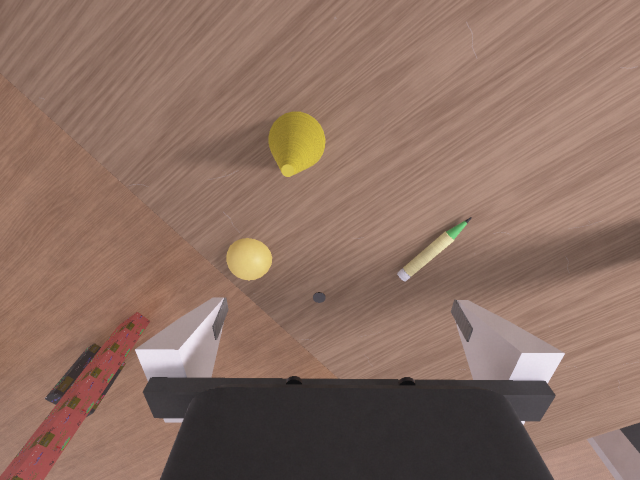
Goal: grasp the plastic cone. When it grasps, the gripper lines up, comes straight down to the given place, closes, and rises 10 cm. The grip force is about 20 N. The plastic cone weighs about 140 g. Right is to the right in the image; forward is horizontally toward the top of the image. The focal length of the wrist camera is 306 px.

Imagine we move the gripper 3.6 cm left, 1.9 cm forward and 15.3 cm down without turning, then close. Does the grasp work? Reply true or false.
true

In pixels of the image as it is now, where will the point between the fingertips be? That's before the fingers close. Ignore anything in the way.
(289, 167)

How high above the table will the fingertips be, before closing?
10.9 cm

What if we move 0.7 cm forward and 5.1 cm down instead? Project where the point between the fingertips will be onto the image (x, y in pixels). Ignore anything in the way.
(335, 238)

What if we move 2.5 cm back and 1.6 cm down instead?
(336, 319)

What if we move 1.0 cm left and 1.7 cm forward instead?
(317, 273)

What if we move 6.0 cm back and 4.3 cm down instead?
(333, 329)

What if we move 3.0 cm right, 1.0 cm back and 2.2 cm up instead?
(414, 358)

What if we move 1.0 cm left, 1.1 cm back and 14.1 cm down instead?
(319, 205)

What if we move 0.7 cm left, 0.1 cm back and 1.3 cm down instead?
(323, 288)

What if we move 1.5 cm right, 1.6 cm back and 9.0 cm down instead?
(352, 240)
